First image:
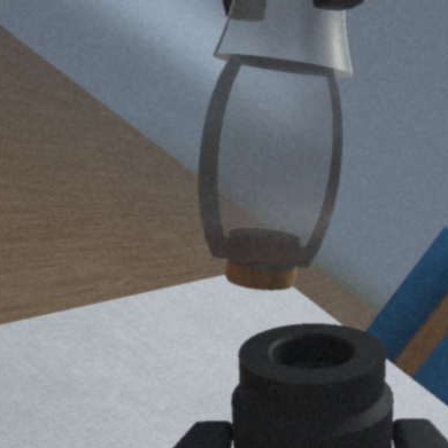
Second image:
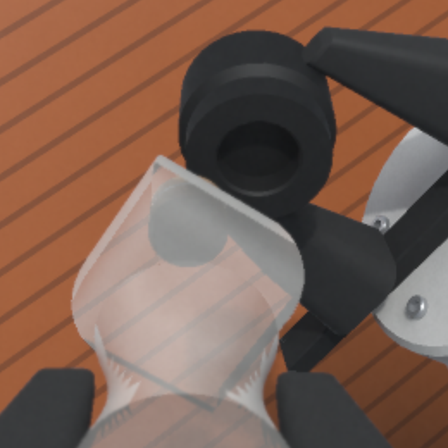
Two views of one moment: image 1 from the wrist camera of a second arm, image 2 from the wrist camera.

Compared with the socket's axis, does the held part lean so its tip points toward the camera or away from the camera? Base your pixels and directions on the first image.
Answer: Toward
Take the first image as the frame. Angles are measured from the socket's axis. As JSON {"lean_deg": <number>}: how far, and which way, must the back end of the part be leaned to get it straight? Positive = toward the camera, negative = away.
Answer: {"lean_deg": 3.0}
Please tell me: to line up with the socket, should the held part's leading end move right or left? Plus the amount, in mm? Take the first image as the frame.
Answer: 8.8 mm right
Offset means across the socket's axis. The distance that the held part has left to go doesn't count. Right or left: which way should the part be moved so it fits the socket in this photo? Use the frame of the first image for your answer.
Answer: right
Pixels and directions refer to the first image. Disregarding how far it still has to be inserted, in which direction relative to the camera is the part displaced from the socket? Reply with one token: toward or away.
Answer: away
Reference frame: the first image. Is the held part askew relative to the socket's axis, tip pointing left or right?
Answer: Left
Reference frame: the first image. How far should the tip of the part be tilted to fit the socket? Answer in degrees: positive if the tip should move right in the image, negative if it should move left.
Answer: +7.6°
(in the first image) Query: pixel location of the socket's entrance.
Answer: [312, 349]
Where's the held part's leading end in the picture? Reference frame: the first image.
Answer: [259, 281]
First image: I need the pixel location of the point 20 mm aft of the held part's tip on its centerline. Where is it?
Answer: [272, 168]
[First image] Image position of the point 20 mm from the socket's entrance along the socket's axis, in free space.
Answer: [311, 235]
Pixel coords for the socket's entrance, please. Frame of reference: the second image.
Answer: [258, 159]
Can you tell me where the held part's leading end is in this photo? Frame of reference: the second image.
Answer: [188, 207]
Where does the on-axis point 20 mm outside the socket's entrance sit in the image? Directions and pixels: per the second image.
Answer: [263, 229]
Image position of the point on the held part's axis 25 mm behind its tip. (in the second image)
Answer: [187, 290]
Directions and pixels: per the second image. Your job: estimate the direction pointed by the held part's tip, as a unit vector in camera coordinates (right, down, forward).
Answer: [0.01, -0.38, 0.93]
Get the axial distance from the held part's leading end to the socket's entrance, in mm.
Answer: 9.8
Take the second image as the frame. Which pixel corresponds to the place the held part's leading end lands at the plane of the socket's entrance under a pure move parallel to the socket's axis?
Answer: [190, 174]
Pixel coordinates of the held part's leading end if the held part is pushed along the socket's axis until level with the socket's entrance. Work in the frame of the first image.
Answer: [261, 332]
